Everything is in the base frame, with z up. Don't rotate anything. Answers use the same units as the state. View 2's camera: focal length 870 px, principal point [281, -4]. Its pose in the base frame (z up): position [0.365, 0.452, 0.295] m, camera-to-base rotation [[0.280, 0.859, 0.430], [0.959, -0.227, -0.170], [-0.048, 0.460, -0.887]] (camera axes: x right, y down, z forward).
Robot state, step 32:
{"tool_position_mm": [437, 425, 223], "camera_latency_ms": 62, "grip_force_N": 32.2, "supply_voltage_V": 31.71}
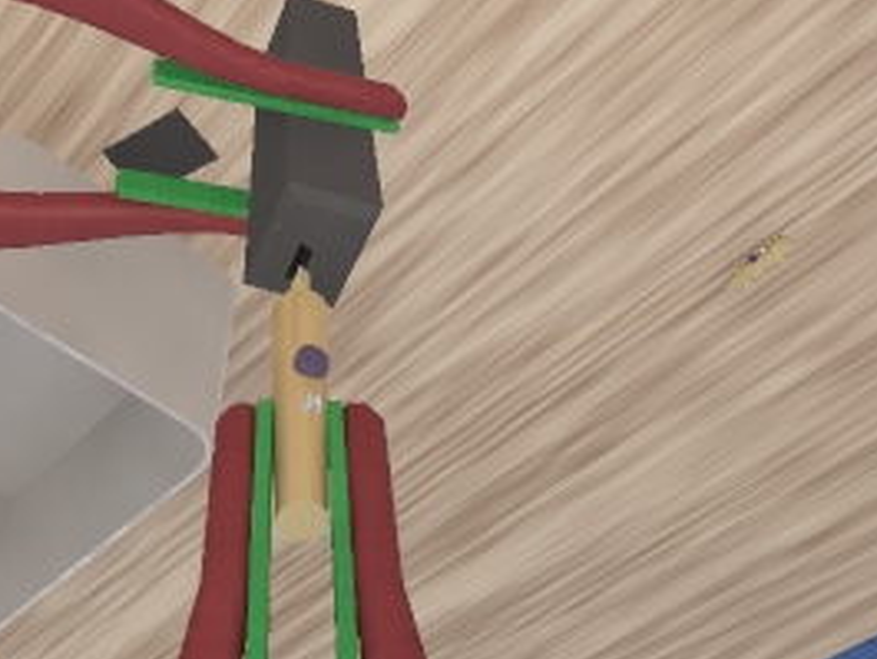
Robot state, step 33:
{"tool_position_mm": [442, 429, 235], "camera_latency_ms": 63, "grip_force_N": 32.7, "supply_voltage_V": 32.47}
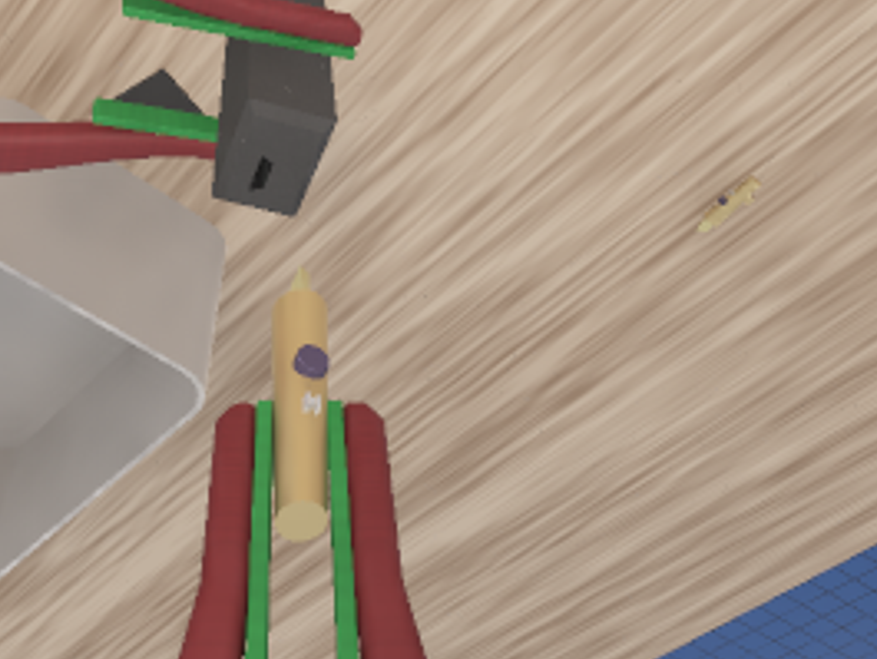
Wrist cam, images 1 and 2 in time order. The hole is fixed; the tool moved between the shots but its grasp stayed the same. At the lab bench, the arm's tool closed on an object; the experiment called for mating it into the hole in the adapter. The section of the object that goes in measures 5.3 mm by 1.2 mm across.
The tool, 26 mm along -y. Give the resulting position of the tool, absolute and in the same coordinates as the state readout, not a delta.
[442, 403, 235]
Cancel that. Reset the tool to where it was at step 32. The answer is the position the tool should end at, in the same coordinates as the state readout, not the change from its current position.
[437, 425, 223]
